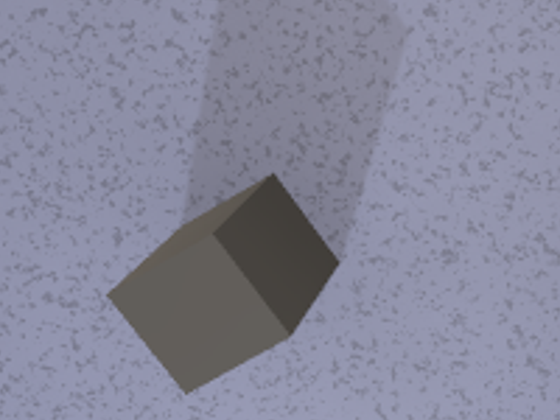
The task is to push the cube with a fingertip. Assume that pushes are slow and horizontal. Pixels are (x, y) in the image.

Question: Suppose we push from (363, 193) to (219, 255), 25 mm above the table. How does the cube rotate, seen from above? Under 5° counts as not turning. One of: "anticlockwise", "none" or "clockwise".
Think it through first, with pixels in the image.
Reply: In the image, it goes mostly left.
The center of mass is at (232, 277). Projected to the push's height, it's at (211, 302).
The push's line passes above the center of mass.
Pushing left, above the center of mass, turns it counterclockwise.
Answer: anticlockwise
